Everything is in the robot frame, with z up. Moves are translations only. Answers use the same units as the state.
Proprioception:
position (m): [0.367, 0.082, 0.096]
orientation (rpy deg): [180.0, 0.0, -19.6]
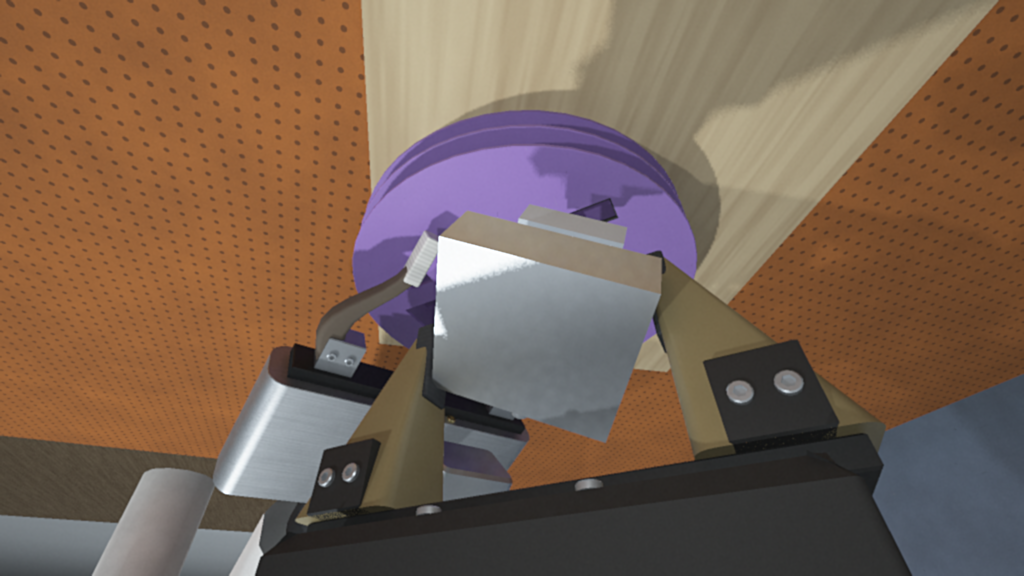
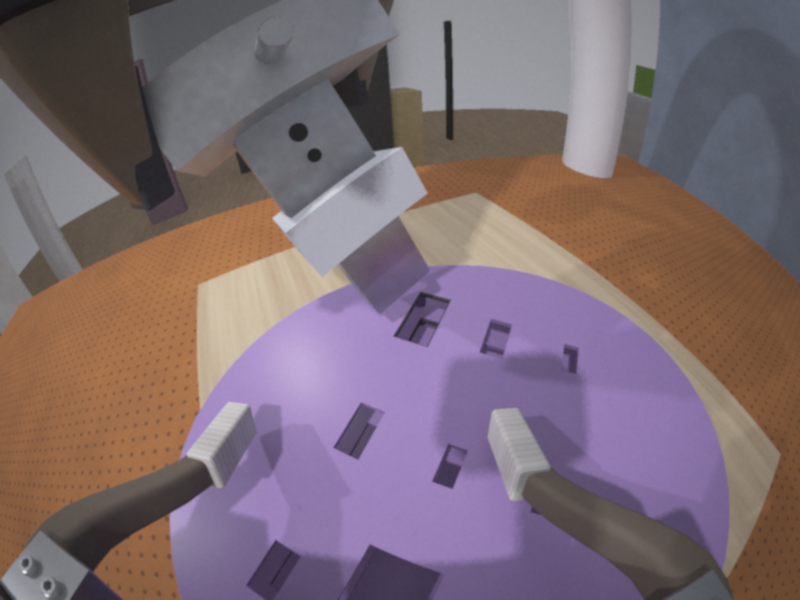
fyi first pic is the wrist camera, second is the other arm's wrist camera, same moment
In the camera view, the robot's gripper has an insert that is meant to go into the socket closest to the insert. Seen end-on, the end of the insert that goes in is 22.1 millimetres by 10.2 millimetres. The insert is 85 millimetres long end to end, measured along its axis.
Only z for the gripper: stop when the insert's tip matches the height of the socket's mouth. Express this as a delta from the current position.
[0.000, 0.000, -0.013]

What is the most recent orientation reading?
[180.0, 0.0, -19.6]
